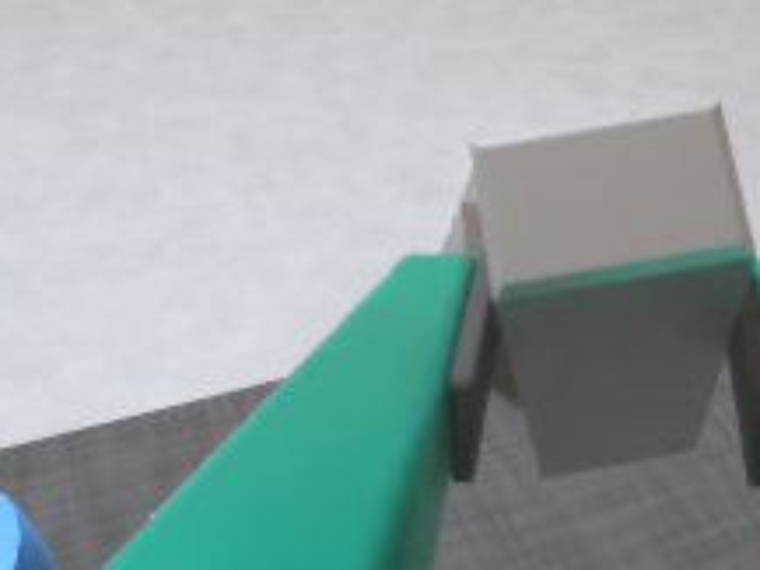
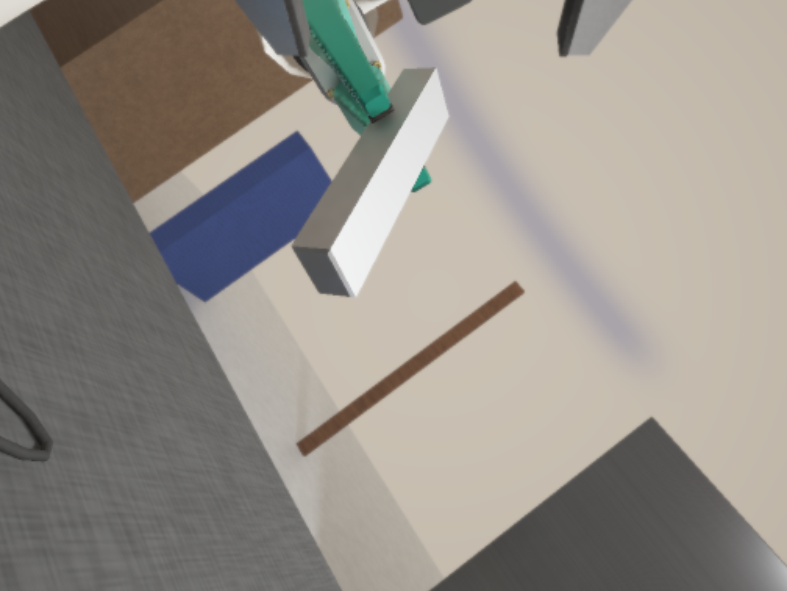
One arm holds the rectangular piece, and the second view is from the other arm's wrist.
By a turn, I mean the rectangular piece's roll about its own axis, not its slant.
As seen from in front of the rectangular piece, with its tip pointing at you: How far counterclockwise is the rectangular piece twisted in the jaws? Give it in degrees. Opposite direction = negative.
-11.0
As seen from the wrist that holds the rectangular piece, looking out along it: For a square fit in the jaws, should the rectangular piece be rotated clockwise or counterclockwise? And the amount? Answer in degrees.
Clockwise, 11.0°
